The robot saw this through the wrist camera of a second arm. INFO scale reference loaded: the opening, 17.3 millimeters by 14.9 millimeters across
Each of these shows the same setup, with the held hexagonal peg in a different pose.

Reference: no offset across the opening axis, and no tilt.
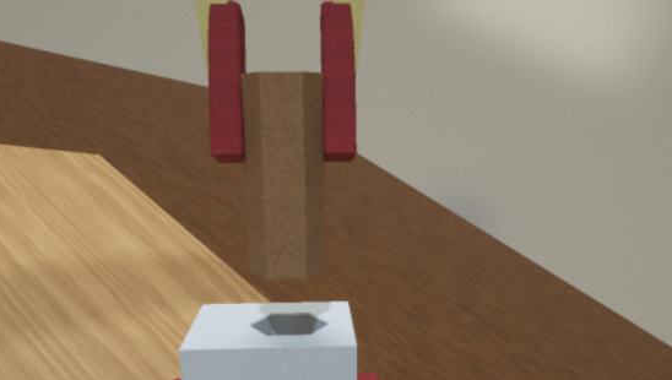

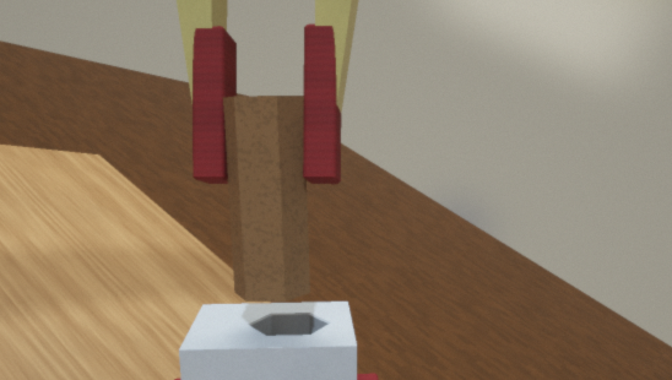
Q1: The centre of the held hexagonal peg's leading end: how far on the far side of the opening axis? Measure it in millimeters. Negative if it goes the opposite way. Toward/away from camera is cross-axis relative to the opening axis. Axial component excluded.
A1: -1.0

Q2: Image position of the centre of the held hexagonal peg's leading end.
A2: (272, 292)

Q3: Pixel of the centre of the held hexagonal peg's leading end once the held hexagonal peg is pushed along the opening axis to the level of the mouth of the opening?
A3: (273, 325)

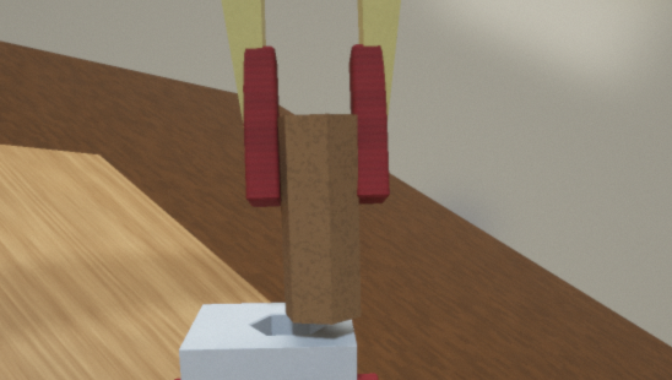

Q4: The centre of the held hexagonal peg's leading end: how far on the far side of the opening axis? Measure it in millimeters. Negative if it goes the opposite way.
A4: -6.5

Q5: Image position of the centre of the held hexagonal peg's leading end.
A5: (322, 315)

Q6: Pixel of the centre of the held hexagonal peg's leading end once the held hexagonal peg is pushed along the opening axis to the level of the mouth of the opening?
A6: (322, 332)

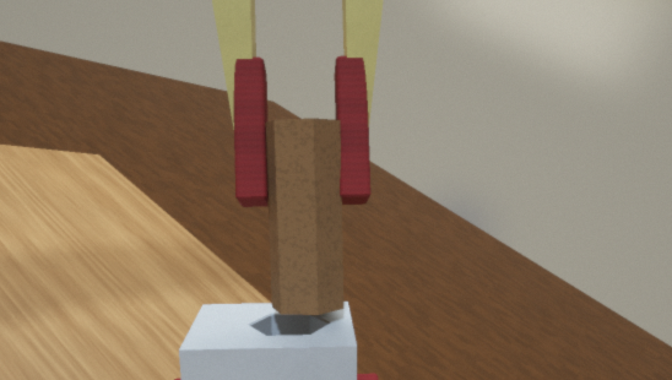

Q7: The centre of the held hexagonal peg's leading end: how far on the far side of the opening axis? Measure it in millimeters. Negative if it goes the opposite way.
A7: 2.7

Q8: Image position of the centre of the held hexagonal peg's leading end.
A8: (307, 308)

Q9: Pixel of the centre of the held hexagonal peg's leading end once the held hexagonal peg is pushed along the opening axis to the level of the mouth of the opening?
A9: (307, 319)

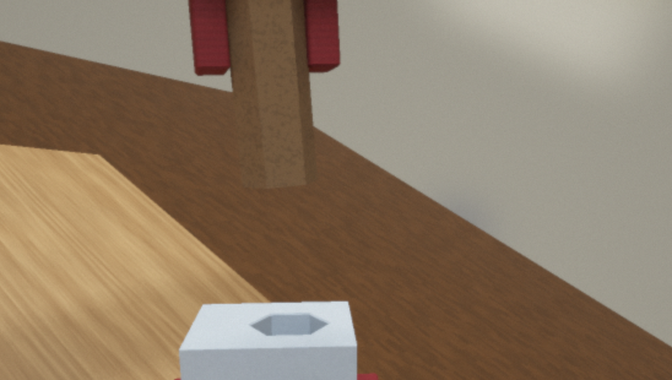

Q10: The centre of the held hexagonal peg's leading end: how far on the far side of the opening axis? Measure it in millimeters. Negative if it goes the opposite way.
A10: 6.2

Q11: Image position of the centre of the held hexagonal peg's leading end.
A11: (280, 183)

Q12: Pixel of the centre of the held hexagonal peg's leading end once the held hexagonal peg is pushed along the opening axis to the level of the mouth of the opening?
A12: (284, 315)

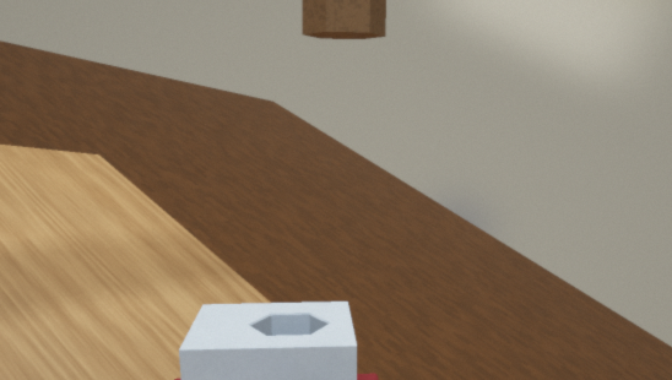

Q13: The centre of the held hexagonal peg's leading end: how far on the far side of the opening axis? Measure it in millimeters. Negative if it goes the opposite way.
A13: 0.5

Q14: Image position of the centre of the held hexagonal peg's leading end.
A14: (344, 35)

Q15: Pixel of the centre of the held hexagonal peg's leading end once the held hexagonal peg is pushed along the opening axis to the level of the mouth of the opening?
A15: (345, 321)

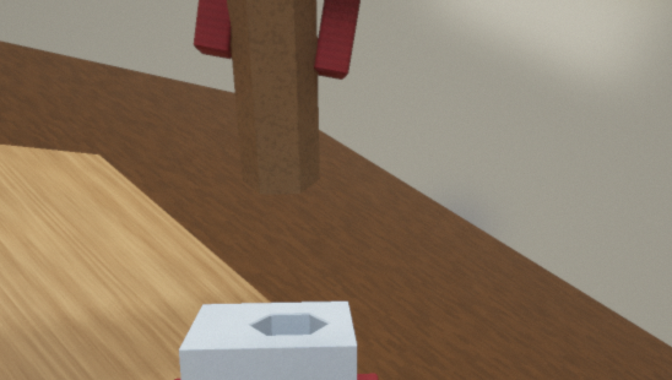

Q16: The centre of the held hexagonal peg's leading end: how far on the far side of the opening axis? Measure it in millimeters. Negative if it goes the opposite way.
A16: 4.2

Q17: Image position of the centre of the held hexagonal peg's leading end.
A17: (281, 179)

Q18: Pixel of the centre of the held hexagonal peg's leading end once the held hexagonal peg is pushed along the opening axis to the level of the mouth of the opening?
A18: (285, 317)

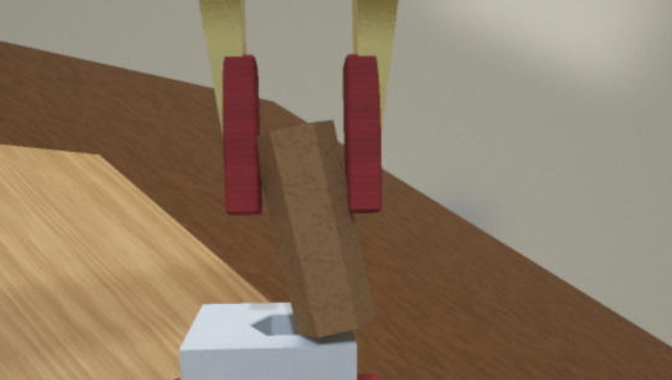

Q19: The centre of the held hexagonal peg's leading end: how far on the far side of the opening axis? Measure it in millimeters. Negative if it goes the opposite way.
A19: -8.5

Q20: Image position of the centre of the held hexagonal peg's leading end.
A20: (336, 324)

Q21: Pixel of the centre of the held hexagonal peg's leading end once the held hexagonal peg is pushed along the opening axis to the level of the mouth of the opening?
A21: (336, 335)
